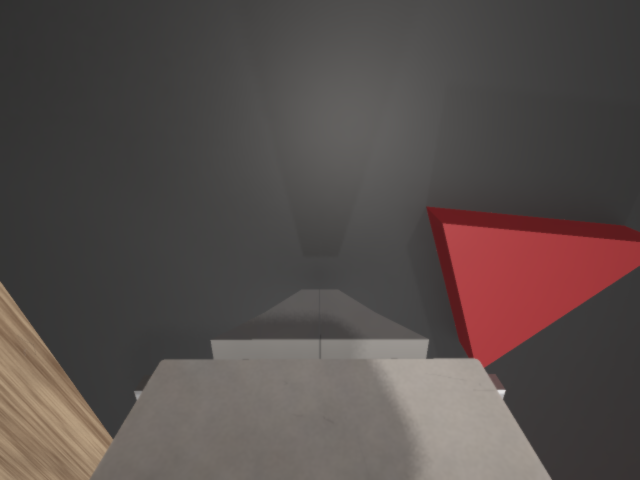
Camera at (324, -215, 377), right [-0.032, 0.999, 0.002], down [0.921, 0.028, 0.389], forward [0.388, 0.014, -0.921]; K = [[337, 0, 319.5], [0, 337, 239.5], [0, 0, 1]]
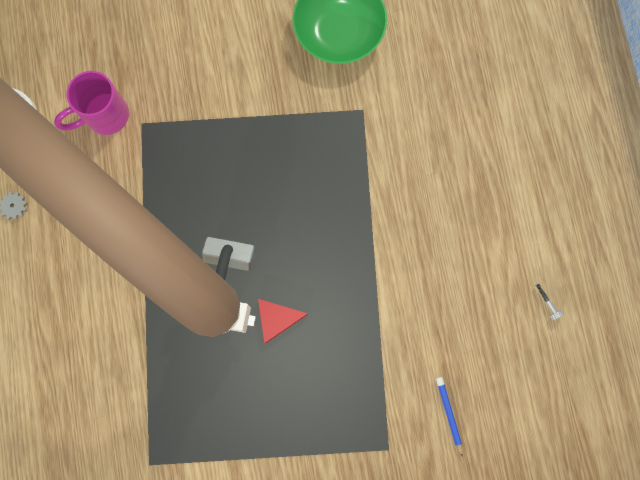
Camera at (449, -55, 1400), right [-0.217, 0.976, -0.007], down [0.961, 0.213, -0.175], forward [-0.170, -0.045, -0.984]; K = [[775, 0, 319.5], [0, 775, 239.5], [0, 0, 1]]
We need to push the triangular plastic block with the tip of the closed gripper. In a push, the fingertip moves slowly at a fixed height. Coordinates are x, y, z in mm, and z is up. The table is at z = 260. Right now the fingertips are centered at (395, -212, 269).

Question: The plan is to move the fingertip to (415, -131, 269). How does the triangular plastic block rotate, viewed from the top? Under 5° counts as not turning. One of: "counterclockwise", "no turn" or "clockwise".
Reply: counterclockwise

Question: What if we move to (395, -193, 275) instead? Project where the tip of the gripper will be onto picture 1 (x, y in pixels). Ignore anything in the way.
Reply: (371, 312)
